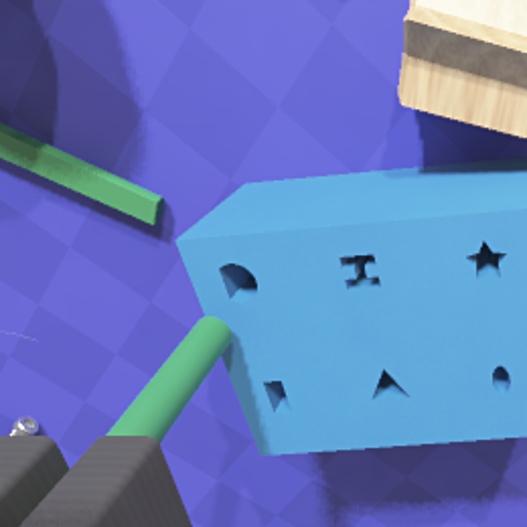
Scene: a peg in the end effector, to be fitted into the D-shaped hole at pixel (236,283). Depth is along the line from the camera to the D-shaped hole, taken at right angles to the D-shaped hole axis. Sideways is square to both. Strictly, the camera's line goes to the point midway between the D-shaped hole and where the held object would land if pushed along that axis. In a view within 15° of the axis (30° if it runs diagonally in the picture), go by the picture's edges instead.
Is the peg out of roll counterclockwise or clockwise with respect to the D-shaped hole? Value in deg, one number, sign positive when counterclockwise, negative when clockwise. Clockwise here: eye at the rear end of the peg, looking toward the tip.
-5
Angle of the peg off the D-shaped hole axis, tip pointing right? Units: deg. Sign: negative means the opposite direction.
-1
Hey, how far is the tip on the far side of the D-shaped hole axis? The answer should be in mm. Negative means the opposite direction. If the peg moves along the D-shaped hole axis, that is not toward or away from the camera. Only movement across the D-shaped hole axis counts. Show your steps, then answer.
Tip at [214, 331], D-shaped hole at [236, 283]
Gap along the axis ≈ 2.8 mm
Pushed straight in, it lands at [219, 326]
Its miss has a component of 44.5 px farther from the camera
Scale that way ≈ 3.83 px/mm
Offset = 44.5 / 3.83 = 11.6 mm
So: 11.6
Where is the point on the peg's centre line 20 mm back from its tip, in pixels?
[178, 379]
